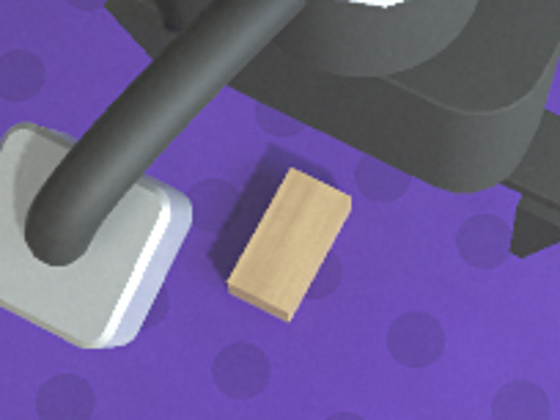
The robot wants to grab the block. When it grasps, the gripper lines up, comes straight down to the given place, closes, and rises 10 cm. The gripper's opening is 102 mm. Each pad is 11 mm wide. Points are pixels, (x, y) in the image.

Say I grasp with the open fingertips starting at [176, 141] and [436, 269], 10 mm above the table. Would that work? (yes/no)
yes
